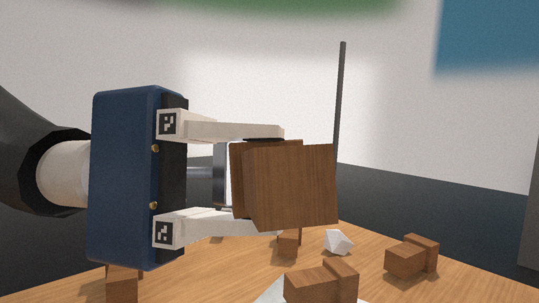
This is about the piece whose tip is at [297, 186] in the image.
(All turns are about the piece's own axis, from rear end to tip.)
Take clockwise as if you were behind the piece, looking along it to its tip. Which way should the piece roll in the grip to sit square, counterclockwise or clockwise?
Counterclockwise
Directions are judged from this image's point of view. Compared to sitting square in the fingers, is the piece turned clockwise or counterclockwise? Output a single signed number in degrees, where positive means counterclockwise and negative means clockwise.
4
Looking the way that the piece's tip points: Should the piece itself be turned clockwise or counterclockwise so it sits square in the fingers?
Counterclockwise
